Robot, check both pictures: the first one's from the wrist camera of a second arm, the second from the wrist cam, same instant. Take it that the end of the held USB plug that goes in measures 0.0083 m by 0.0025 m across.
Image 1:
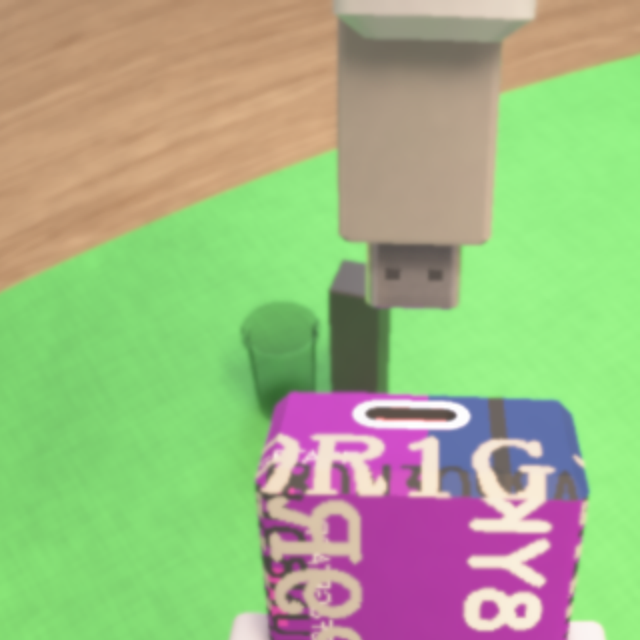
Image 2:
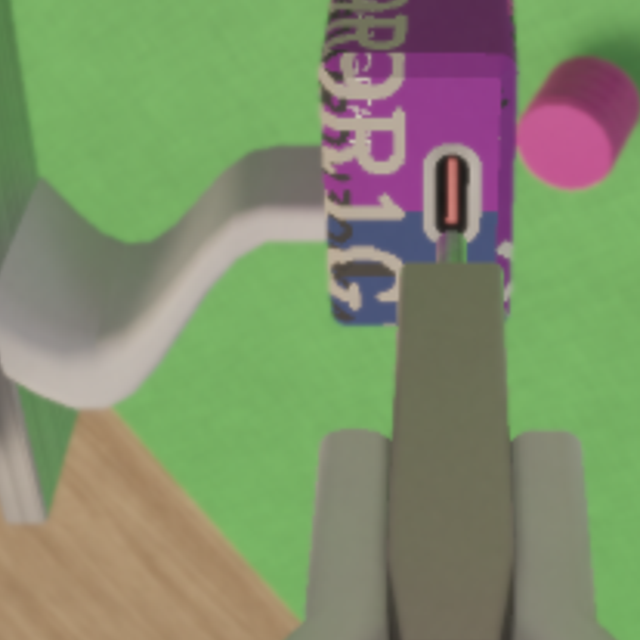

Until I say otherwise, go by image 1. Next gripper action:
It's lined up and straight, so push it straight in.

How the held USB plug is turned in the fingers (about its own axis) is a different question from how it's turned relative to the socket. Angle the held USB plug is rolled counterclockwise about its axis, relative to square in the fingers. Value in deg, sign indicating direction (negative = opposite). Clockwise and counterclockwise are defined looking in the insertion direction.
0
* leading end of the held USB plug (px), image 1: (413, 304)
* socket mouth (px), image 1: (411, 414)
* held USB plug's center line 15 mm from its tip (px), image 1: (417, 140)
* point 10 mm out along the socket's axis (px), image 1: (413, 317)
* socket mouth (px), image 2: (451, 196)
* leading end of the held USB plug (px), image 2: (451, 270)
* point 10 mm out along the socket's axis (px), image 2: (451, 261)
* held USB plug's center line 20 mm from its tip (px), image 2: (450, 433)
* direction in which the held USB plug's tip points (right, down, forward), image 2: [-0.03, -0.66, 0.75]
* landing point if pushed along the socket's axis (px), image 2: (451, 196)
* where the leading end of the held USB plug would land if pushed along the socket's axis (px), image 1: (411, 414)

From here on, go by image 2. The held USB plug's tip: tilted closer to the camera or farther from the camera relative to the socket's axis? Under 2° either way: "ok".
ok

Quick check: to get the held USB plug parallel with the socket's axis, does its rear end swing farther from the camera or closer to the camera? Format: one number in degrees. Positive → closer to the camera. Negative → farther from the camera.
0
